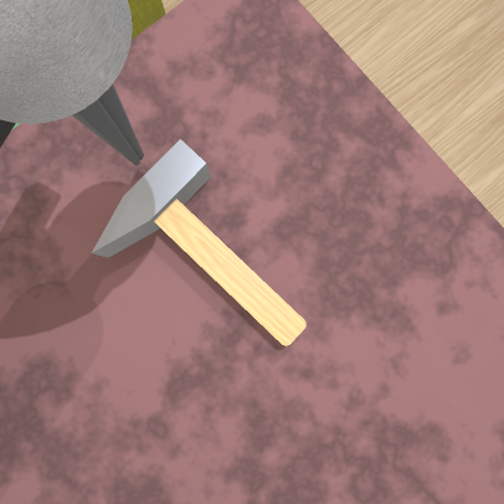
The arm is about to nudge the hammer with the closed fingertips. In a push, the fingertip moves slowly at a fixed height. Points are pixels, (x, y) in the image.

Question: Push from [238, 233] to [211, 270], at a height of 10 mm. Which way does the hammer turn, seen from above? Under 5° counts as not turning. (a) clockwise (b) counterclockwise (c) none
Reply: a
